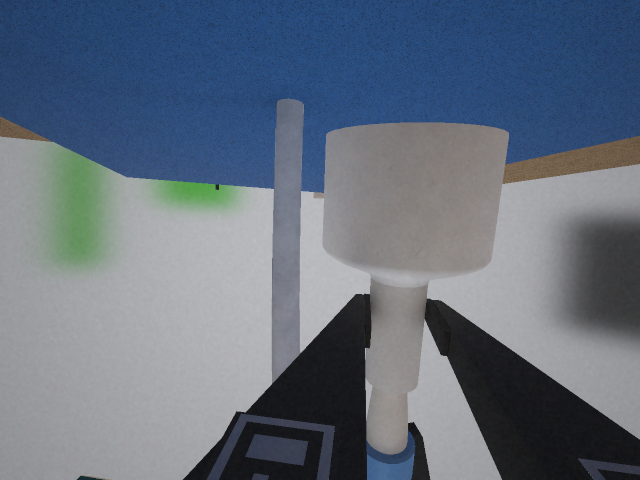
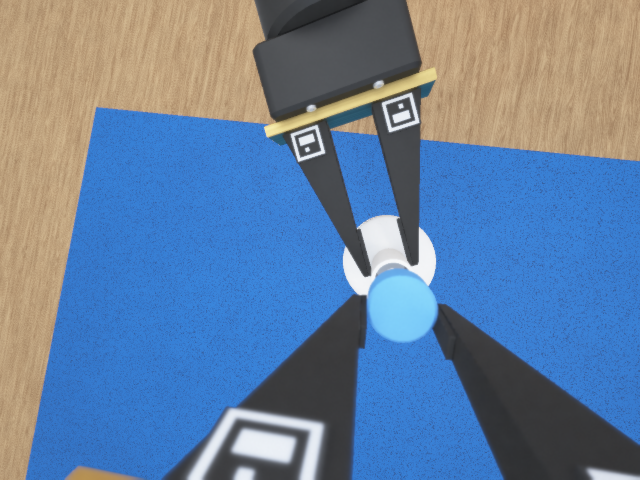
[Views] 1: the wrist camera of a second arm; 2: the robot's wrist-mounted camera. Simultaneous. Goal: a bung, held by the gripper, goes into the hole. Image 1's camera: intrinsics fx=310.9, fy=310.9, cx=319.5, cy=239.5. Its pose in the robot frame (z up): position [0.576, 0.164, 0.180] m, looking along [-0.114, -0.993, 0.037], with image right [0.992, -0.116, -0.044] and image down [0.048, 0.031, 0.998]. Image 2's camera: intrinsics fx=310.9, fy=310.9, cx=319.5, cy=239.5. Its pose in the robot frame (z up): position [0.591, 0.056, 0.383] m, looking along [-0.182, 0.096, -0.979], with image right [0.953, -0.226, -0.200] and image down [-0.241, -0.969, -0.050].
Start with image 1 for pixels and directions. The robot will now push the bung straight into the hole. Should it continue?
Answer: Yes. It's lined up and straight, so push it straight in.
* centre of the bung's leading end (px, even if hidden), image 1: [390, 380]
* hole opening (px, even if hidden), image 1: [390, 376]
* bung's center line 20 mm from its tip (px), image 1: [386, 425]
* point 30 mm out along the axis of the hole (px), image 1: [385, 442]
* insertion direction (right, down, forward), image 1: [0.03, -0.98, -0.19]
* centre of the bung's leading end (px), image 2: [393, 282]
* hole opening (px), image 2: [393, 281]
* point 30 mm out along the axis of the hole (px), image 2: [398, 300]
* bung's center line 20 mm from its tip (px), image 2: [397, 294]
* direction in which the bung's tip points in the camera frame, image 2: [0.17, -0.10, 0.98]
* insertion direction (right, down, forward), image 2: [0.17, -0.10, 0.98]
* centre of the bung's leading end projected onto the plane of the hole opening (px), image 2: [393, 280]
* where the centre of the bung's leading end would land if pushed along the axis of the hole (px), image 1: [391, 376]
